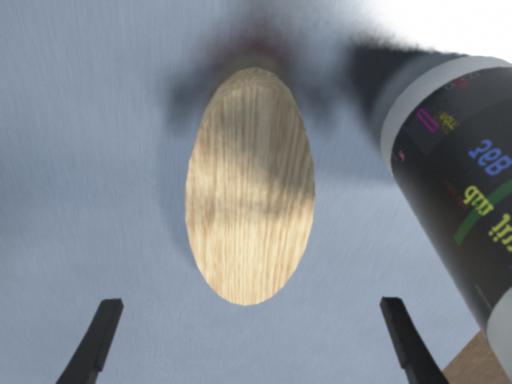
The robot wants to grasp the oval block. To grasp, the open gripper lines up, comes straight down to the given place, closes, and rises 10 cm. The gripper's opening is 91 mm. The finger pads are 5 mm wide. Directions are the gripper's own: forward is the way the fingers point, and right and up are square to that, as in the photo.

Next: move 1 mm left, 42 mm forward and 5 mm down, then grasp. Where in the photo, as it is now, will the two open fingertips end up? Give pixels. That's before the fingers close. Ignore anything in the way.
[150, 230] and [349, 229]

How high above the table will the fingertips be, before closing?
24 mm

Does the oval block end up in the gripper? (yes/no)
no
